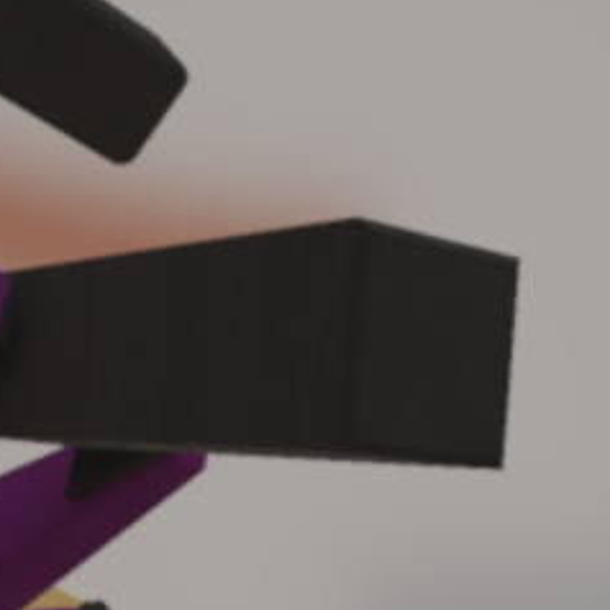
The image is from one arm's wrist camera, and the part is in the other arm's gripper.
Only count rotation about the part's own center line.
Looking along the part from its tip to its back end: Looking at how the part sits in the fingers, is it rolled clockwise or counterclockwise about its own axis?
counterclockwise
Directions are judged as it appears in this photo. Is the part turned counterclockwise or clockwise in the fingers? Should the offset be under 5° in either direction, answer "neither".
counterclockwise
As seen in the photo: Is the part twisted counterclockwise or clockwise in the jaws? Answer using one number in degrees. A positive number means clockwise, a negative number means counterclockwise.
-22
